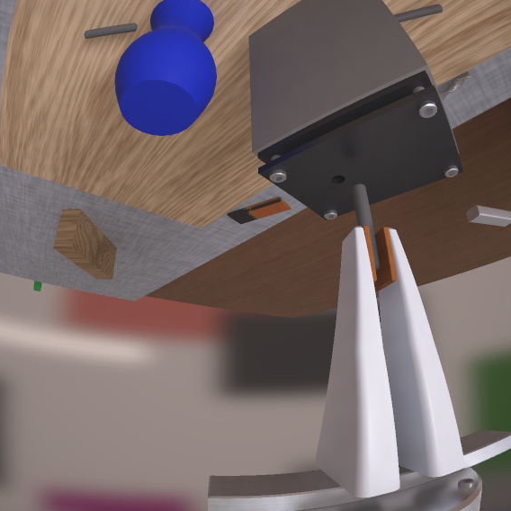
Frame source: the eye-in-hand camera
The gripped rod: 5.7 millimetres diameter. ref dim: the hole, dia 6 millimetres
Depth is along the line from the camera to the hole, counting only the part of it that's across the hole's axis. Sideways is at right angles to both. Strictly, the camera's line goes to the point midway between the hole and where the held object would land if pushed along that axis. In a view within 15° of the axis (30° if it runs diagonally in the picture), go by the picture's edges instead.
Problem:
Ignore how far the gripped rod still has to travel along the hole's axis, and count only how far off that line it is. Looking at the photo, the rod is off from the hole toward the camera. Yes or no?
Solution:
Yes

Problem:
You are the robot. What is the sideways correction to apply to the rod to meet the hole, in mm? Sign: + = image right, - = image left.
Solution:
-7.5 mm

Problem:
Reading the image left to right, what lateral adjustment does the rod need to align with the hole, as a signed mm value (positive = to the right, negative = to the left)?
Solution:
-7.5 mm

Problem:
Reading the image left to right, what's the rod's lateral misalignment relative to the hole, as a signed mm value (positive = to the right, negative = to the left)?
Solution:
+7.5 mm
